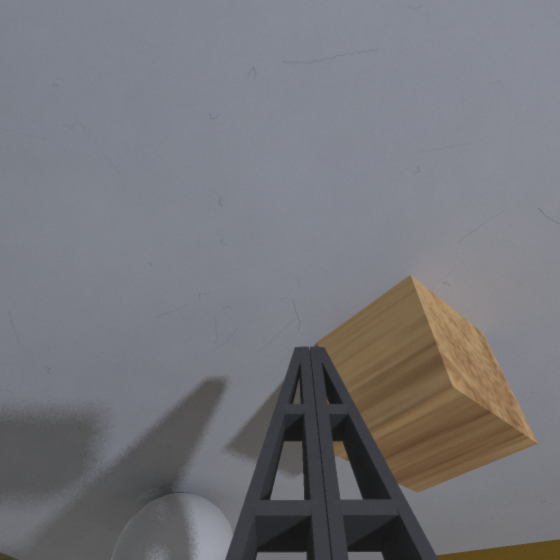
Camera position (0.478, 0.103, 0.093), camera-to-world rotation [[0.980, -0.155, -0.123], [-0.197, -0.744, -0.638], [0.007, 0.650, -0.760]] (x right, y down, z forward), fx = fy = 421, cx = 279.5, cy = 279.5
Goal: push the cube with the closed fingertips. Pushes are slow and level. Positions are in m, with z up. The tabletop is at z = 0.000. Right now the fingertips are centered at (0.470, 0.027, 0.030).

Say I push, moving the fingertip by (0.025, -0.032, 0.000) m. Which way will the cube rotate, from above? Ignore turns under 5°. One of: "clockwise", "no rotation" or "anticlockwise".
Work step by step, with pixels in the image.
The push goes from (309, 353) to (417, 415).
In the image, it goes mostly right.
The center of mass is at (414, 386). Projected to the push's height, it's at (423, 419).
The push's line passes through the center of mass.
Pushing right, through the center of mass, slides it with almost no turn.
Answer: no rotation
